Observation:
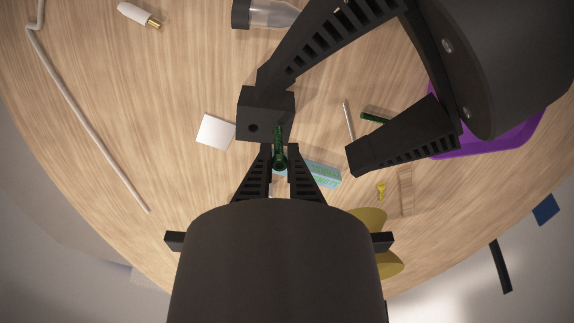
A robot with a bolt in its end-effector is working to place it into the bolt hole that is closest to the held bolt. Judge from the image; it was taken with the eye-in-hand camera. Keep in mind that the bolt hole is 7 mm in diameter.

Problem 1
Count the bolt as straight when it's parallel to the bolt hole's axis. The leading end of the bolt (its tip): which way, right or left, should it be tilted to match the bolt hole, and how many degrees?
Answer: Right, 2°
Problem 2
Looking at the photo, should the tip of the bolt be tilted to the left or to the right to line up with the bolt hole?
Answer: To the right.
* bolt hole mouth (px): (278, 131)
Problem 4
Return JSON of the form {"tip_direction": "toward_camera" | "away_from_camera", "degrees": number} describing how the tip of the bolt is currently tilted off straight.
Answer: {"tip_direction": "away_from_camera", "degrees": 9}
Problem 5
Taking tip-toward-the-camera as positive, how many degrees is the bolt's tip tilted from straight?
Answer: -9 degrees
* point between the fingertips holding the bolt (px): (279, 154)
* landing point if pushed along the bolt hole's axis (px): (277, 126)
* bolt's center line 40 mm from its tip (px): (279, 163)
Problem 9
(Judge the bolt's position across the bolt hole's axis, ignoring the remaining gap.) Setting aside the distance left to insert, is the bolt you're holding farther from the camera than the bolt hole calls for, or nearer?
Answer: Nearer
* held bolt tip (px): (277, 128)
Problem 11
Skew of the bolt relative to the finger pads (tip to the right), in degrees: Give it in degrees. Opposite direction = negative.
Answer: -3
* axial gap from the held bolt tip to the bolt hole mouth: 0.28 cm
